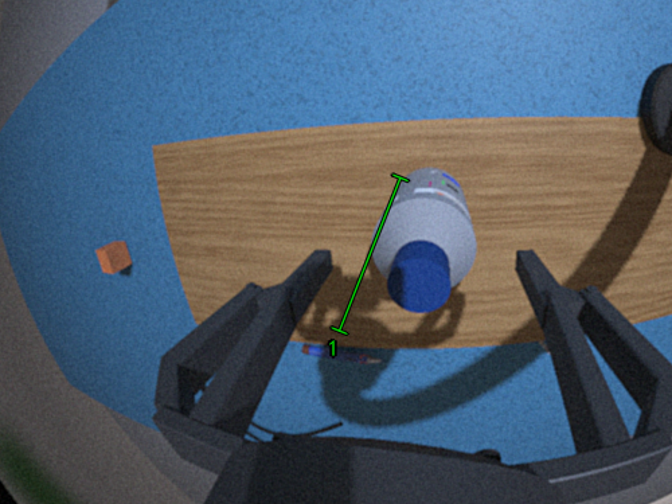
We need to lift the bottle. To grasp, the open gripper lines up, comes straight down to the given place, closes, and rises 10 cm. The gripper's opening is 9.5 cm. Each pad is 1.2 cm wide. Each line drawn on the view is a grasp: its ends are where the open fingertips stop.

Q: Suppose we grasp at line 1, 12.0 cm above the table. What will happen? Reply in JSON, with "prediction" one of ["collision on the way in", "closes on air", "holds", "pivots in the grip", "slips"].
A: {"prediction": "closes on air"}
